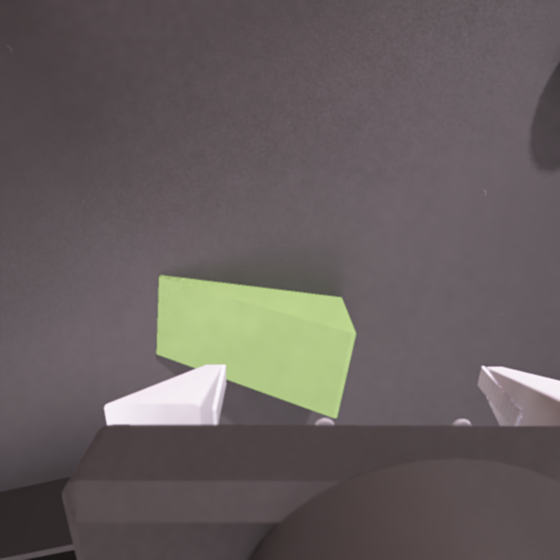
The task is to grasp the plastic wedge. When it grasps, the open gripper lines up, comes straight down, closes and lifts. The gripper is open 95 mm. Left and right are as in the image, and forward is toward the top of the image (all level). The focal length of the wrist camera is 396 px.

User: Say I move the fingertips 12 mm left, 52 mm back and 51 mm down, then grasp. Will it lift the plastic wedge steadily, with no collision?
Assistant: No
